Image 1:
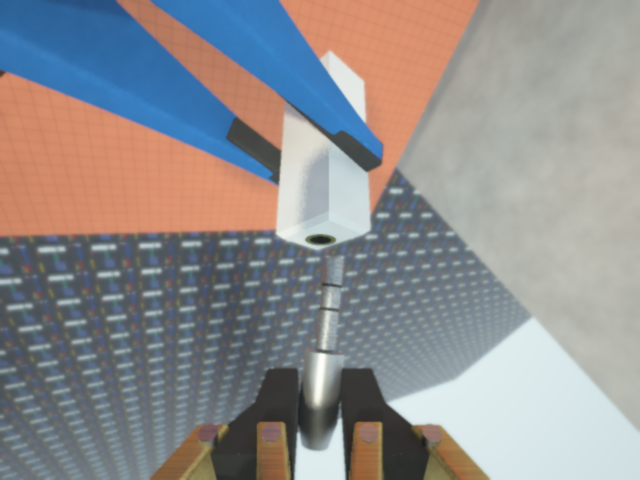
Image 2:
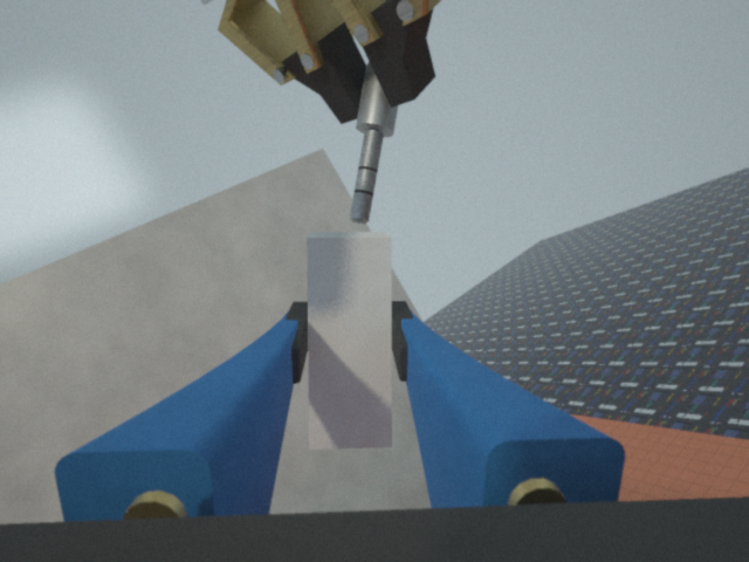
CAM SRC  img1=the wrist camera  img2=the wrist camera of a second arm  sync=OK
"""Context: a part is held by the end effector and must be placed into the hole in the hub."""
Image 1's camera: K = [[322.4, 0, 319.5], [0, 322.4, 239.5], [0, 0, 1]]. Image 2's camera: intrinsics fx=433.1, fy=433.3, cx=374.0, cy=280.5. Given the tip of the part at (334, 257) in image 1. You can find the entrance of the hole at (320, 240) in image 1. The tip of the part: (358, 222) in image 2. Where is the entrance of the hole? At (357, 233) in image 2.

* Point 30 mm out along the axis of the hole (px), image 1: (319, 337)
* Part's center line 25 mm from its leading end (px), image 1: (326, 335)
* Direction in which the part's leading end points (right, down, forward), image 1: [0.11, -0.97, 0.21]
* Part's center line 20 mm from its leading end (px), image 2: (369, 161)
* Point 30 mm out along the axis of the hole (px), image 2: (356, 134)
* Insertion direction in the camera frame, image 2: [0.00, 1.00, 0.05]
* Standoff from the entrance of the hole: 4 mm
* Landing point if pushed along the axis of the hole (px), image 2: (358, 234)
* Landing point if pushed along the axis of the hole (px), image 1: (334, 246)

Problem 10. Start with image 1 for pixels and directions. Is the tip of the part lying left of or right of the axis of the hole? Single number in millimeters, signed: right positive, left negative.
5

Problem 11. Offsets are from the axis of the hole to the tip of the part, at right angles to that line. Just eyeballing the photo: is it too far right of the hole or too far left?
It's too far right.

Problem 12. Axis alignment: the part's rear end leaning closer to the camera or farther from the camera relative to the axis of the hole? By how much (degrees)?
9° farther

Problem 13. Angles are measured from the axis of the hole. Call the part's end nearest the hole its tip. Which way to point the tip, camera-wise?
Away from the camera.

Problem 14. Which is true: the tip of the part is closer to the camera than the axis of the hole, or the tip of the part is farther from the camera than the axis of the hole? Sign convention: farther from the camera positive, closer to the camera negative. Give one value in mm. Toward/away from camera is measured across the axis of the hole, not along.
6

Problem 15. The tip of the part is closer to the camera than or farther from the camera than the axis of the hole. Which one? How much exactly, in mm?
6 mm farther

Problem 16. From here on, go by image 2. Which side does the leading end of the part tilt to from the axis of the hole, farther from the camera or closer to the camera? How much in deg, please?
2° closer

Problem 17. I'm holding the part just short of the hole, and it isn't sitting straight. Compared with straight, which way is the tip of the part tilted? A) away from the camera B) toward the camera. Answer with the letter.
B
